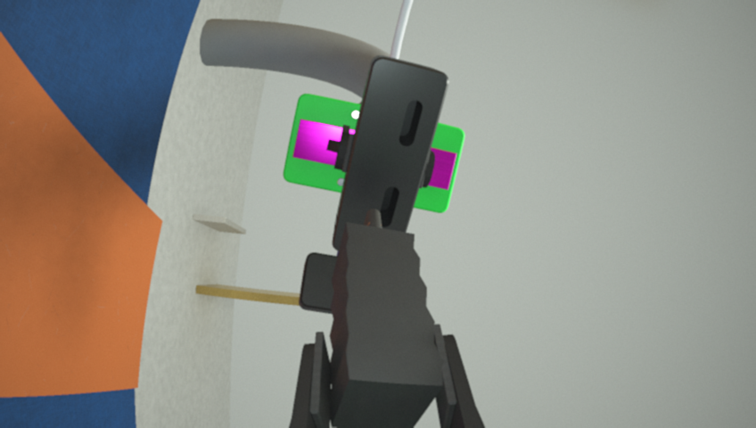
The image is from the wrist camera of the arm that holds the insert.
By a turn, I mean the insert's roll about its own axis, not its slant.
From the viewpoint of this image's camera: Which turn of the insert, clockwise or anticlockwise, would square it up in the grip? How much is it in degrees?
17 degrees anticlockwise
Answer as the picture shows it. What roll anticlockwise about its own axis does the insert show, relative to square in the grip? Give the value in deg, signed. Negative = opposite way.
-17
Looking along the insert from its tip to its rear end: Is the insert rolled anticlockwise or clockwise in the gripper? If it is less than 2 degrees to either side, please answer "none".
Anticlockwise
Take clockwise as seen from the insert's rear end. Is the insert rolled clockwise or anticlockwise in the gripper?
Clockwise
